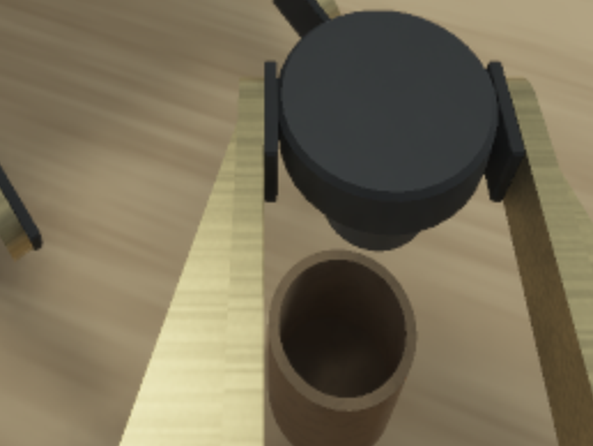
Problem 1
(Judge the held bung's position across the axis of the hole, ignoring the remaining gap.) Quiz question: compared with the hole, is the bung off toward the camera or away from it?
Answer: Away from it
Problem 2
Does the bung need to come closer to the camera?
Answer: Yes.
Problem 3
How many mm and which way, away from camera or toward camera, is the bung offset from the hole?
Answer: 14.7 mm away from the camera.
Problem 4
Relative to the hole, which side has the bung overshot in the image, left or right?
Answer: Right
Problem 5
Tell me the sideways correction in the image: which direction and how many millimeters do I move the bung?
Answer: Left, 1.3 mm
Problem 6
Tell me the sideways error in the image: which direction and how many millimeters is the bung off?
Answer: Right, 1.3 mm
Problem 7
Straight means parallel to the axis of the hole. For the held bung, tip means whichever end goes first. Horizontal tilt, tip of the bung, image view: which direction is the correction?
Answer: Left
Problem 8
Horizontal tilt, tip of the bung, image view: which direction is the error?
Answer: Right
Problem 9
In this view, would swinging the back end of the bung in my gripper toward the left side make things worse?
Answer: Yes
